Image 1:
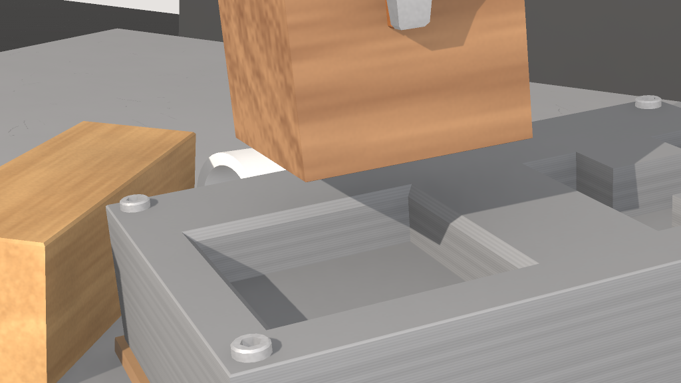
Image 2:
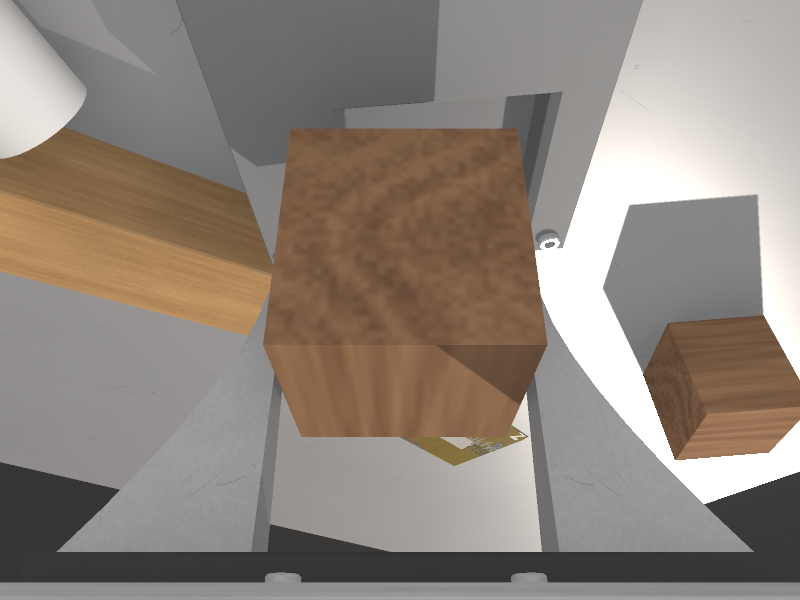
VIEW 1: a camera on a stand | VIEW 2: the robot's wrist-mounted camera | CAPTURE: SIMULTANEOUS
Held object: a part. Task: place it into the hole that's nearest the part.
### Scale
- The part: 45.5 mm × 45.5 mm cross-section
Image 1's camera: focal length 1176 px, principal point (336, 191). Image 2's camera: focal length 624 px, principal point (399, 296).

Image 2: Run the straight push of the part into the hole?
No. Tilt the part's tail end 4.3 degrees right, pivoting on its leading end. Shift the part 11 mm right and 13 mm away from the camera. Then guide it straight in.
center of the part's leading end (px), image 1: (375, 137)
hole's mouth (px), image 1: (349, 246)
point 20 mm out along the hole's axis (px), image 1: (342, 147)
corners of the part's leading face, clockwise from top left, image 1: (235, 137), (430, 102), (532, 138), (305, 182)
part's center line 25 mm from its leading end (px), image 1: (363, 12)
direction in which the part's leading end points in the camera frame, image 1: [0.10, 0.96, 0.27]
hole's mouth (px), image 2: (444, 178)
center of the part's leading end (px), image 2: (403, 201)
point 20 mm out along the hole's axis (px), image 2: (453, 240)
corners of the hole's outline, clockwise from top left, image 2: (342, 115), (552, 98), (523, 228), (360, 241)
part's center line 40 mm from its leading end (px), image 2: (404, 359)
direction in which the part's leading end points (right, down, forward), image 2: [0.00, -0.86, 0.52]
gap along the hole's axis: 17 mm
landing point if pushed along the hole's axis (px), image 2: (398, 149)
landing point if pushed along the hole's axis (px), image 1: (380, 216)

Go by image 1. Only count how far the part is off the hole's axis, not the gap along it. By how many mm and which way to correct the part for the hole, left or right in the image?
7 mm left

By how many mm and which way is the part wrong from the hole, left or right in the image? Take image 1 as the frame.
7 mm right

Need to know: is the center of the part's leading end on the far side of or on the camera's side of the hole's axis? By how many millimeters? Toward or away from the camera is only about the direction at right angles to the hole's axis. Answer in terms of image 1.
far side, 15 mm
